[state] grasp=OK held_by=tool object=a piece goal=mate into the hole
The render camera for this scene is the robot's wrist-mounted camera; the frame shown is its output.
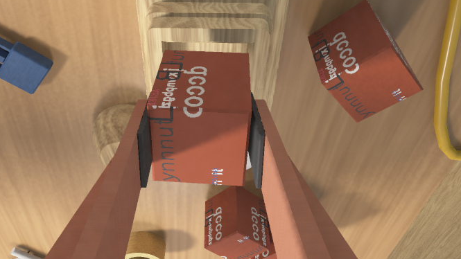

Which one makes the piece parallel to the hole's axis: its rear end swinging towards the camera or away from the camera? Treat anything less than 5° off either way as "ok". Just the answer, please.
away

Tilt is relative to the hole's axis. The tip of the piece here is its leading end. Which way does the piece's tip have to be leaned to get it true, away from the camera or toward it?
Toward

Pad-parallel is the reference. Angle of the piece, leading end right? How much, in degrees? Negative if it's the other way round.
+4

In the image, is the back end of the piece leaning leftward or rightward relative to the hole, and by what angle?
Leftward, 3°

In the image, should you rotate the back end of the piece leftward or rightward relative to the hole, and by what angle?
Rightward, 3°

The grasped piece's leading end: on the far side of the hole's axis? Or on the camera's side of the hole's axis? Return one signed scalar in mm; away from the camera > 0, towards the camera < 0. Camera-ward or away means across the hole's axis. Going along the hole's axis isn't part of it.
-6.1

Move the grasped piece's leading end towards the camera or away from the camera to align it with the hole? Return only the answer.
away

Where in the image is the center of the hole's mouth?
x=207, y=77

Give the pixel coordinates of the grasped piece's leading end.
x=205, y=86

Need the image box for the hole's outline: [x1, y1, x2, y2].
[166, 44, 249, 107]

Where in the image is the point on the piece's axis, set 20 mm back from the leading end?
x=202, y=115

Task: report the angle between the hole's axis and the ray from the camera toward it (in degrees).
38

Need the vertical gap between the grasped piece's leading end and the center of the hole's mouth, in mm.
13.0

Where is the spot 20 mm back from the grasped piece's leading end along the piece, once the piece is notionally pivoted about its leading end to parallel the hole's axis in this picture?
x=204, y=121

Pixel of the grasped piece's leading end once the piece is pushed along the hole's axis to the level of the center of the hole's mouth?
x=206, y=66

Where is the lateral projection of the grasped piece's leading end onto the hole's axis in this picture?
x=206, y=97
